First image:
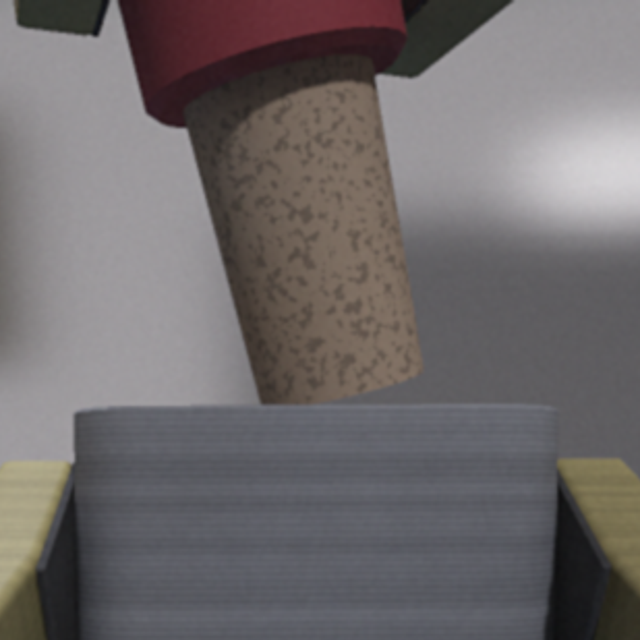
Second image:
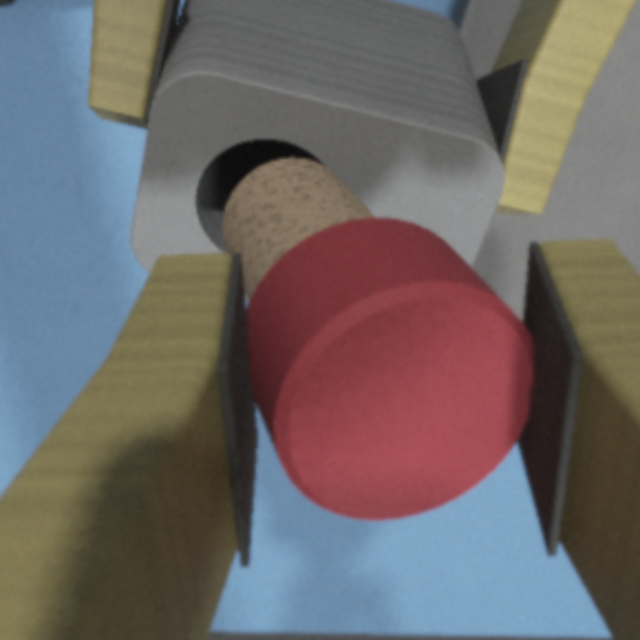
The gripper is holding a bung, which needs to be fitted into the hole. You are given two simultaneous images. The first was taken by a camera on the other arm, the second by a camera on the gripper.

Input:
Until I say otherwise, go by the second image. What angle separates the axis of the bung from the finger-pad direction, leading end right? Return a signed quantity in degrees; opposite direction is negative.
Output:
-16
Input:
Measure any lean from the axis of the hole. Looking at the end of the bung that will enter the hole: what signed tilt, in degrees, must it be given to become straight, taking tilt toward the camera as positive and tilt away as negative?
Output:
8°
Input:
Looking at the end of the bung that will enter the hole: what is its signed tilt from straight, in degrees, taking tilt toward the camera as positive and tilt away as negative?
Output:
-8°
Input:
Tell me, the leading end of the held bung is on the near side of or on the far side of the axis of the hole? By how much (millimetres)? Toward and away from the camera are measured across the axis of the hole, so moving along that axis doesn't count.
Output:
0.7 mm to the far side
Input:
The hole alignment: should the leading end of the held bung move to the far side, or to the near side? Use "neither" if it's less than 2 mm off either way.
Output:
neither
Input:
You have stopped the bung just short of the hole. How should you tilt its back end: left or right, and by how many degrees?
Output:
Left, 15°
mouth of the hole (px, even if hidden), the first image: (369, 418)
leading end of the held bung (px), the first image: (341, 389)
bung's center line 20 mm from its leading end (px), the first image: (296, 180)
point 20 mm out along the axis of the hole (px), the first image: (370, 212)
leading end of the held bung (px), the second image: (288, 223)
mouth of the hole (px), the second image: (267, 205)
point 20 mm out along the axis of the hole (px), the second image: (261, 295)
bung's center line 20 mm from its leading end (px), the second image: (335, 294)
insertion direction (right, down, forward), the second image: [-0.02, -0.63, 0.78]
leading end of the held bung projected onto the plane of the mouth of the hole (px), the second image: (288, 211)
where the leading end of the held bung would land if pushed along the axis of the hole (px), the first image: (341, 418)
